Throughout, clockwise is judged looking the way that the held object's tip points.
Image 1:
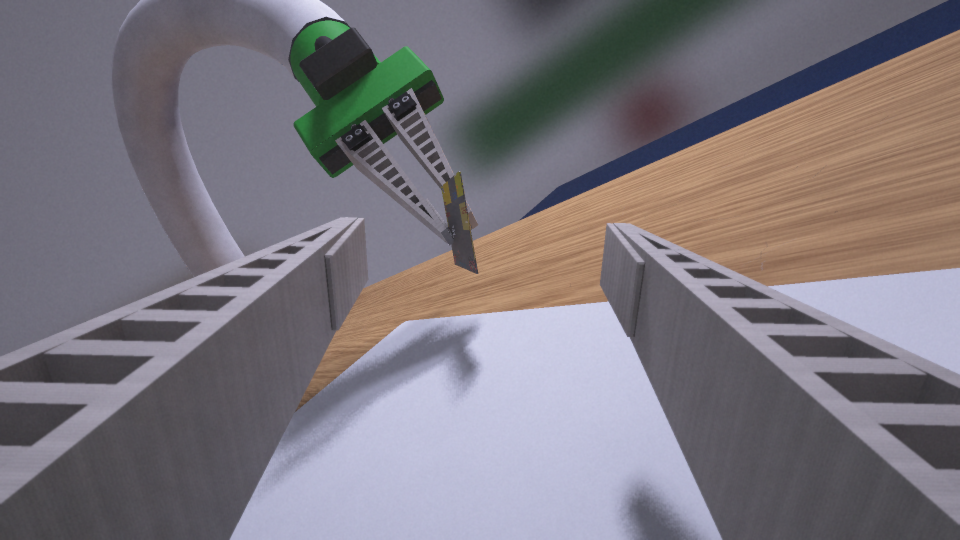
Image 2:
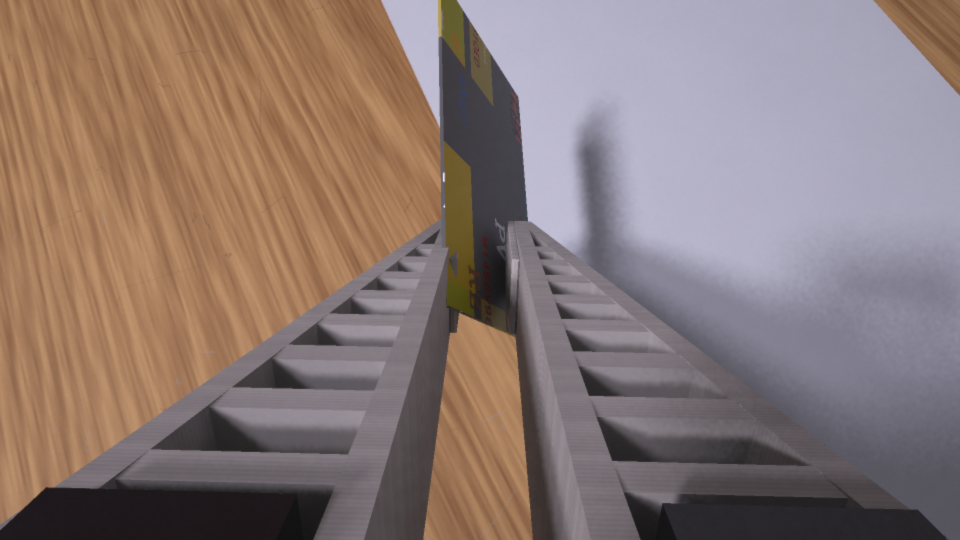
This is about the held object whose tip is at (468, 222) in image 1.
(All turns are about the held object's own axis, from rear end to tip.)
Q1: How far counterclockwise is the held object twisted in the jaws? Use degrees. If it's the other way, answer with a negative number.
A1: 25

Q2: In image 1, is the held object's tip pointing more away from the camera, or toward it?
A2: Toward

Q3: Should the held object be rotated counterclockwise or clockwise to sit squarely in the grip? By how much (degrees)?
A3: 25 deg clockwise
